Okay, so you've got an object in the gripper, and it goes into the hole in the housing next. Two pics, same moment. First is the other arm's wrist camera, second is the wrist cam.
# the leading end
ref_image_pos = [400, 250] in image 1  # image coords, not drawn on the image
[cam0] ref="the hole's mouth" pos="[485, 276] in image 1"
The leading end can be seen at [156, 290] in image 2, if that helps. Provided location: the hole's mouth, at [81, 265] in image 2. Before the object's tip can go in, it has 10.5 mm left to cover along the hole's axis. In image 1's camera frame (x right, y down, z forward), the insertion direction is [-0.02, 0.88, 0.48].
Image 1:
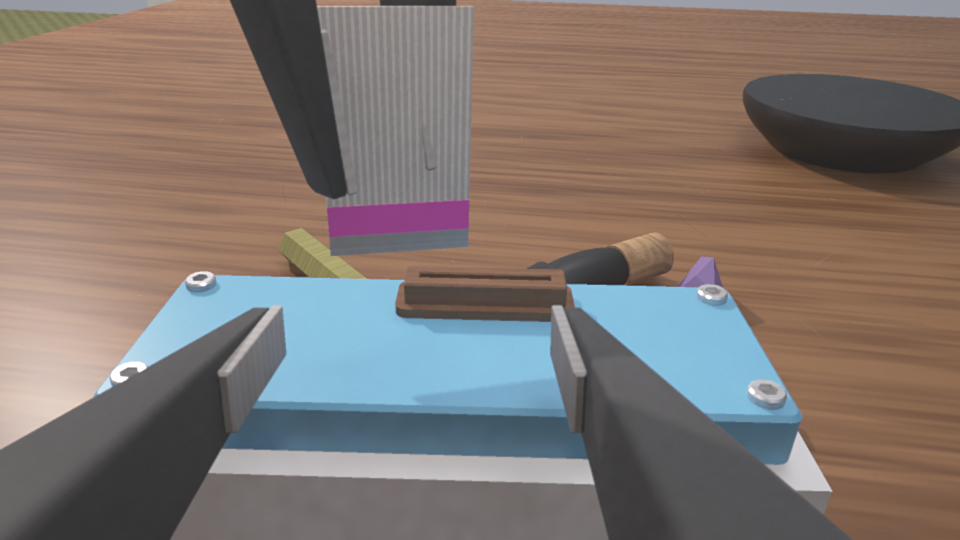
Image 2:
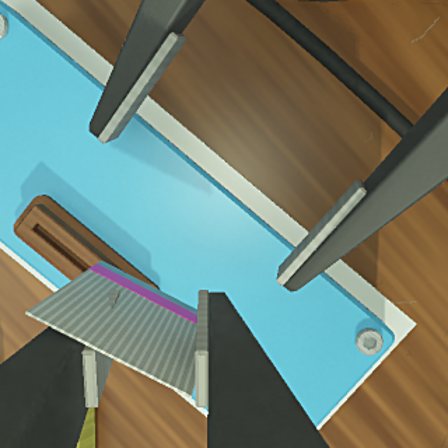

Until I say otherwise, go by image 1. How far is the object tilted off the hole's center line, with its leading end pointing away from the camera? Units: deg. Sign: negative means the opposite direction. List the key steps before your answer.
If it were straight, the object would be seen about 62° from end-on
It's seen about 64° from end-on
Its rear end leans 64 - 62 = 2° farther from the camera, so its leading end points closer to the camera
So: -2

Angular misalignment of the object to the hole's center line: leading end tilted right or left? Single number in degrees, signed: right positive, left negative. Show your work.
Leading end at [400, 250]
30 mm back along its center line: [396, 96]
If it were straight, that would be at [394, 97]
The difference has a component of 1.7 px right
At about 5.79 px/mm, that's 1.7 / 5.79 = 0.3 mm
Its rear end leans asin(0.3 / 30) = 1° that way, so its leading end points left
So: -1

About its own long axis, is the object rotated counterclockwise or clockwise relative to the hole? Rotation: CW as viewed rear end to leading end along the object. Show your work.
Across its leading end, its midline runs from [333, 255] to [465, 246]
Matched to the hole, that would run from [334, 248] to [466, 252]
So it's rolled about 13° counterclockwise
So: counterclockwise

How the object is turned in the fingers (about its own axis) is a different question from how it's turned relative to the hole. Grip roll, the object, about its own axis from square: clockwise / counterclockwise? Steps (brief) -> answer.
Across its leading end, its midline runs from [333, 255] to [465, 246]
Square in the fingers, that would run from [341, 268] to [453, 234]
So it's rolled about 27° clockwise
So: clockwise

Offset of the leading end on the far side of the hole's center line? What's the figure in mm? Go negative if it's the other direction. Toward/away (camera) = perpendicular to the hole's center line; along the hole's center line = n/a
-8.2

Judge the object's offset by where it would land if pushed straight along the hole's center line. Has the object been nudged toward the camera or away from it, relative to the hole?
Toward it
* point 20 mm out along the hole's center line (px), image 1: [488, 189]
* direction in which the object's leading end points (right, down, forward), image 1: [-0.02, 0.89, 0.46]
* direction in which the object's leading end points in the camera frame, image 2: [0.07, -0.15, 0.99]
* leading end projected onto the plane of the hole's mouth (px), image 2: [162, 281]
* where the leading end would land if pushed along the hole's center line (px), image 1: [402, 296]
